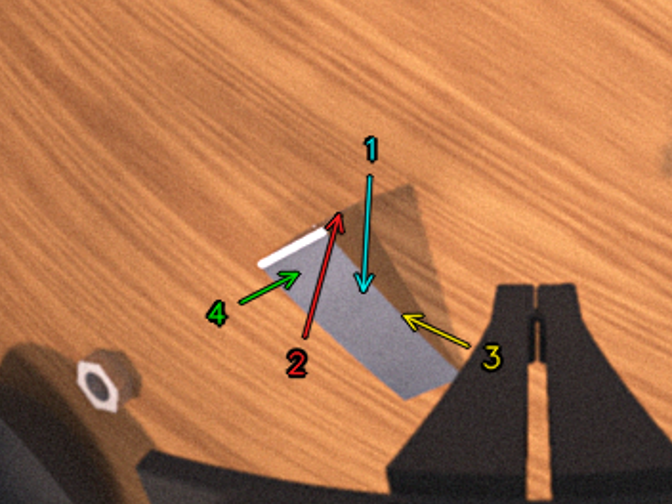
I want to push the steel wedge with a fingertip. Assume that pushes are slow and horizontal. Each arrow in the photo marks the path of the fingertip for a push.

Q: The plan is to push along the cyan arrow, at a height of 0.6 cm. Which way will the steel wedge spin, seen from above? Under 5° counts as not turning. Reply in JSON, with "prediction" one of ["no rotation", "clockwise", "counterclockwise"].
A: {"prediction": "counterclockwise"}
